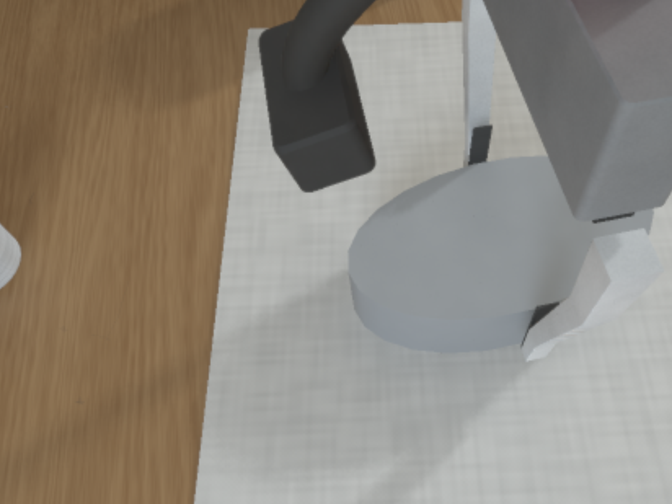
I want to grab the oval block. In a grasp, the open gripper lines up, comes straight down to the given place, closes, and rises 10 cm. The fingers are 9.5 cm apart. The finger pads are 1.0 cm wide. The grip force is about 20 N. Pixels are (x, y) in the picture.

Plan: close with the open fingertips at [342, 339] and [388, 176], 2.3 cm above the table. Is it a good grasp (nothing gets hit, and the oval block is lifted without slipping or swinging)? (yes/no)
no
